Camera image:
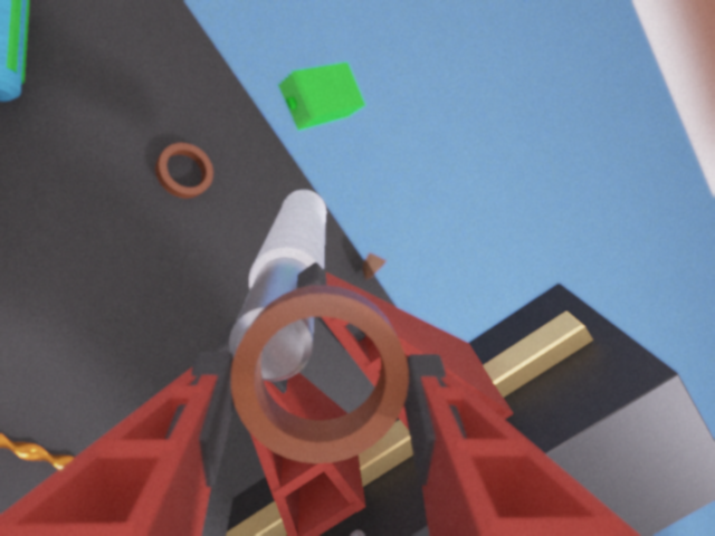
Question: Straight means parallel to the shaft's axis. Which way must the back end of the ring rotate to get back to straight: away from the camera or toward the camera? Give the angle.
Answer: Away from the camera, 9°
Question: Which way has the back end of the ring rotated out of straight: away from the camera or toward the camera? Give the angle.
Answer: Toward the camera, 9°
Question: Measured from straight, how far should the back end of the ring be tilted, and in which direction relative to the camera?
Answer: 9°, away from the camera
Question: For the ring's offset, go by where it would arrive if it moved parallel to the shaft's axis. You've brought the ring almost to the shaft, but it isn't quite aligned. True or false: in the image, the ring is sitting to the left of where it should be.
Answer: False
